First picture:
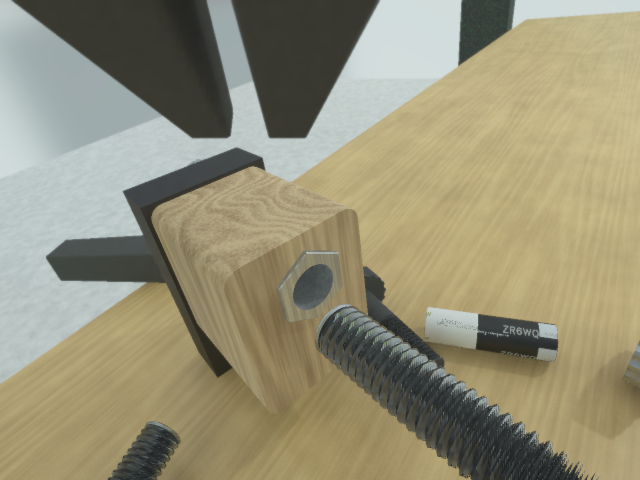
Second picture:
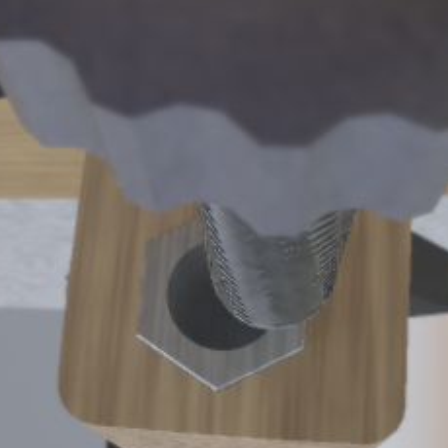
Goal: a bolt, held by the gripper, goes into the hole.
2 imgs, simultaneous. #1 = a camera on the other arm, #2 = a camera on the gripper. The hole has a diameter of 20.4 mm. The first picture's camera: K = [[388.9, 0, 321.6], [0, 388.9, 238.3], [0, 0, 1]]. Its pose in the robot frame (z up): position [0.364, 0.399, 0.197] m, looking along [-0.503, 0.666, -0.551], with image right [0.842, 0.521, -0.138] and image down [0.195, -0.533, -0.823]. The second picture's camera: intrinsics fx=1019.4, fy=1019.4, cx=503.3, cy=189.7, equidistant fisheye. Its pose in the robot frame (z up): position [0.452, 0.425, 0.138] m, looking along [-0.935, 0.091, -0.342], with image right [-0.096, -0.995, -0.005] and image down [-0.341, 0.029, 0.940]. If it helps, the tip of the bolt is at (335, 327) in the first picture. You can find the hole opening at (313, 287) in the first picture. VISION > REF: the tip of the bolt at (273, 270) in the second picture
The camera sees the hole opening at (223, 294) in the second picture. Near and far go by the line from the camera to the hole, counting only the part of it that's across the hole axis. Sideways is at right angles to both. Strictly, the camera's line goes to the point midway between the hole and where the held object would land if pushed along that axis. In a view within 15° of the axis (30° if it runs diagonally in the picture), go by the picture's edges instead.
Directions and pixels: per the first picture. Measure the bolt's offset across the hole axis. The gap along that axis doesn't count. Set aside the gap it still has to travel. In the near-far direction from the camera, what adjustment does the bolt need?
Move it farther from the camera.
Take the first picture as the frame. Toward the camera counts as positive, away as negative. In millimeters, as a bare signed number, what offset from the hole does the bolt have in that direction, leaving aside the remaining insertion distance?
5.4
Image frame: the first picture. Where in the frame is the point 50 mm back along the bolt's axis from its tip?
(463, 426)
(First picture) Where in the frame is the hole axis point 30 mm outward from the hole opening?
(367, 325)
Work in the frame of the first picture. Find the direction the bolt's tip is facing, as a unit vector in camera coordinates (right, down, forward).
[-0.64, -0.36, 0.69]
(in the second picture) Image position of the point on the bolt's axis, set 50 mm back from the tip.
(279, 150)
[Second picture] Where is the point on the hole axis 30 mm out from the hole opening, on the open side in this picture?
(216, 246)
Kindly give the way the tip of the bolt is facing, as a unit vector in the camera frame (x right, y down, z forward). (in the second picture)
[-0.22, 0.33, 0.92]
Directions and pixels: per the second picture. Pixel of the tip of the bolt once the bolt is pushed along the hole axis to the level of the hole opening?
(272, 304)
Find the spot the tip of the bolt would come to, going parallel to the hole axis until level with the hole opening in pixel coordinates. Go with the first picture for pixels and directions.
(295, 296)
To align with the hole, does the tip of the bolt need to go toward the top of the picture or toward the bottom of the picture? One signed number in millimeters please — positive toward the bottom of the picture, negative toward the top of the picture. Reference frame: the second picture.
-1.2
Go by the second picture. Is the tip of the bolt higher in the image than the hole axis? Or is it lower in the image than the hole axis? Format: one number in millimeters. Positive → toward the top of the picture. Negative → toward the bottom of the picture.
-1.2
